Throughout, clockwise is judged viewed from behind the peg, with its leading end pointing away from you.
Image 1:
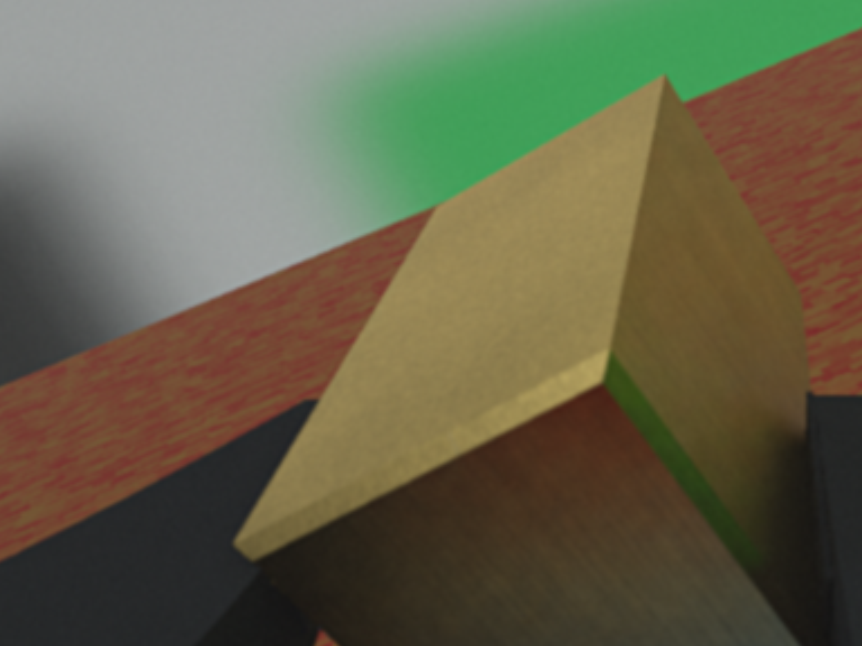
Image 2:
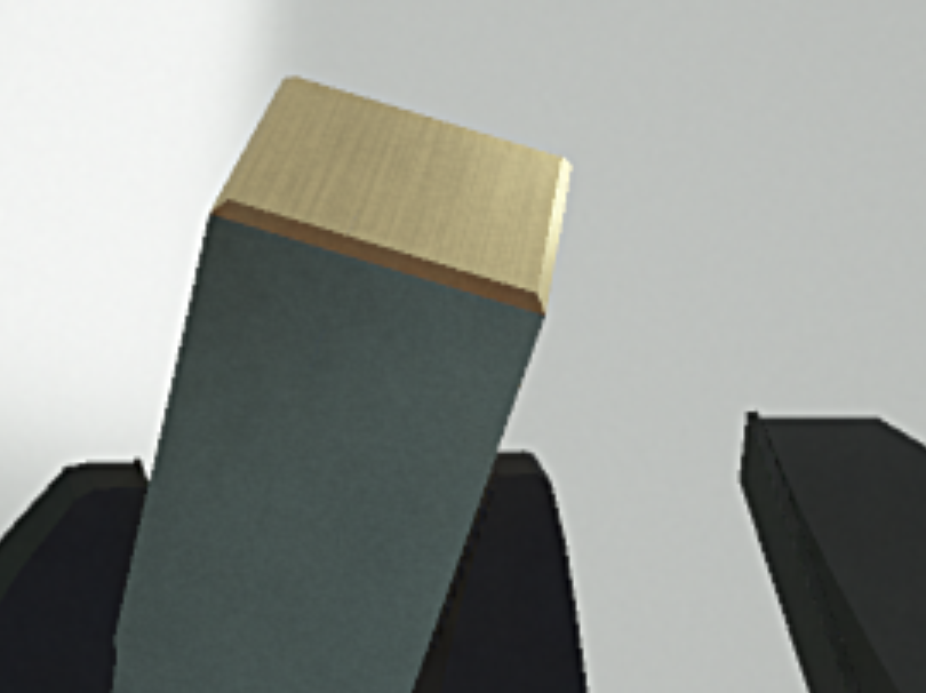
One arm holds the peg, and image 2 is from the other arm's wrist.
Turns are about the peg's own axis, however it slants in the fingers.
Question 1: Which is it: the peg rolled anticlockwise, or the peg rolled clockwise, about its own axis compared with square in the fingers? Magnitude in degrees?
anticlockwise, 30 degrees
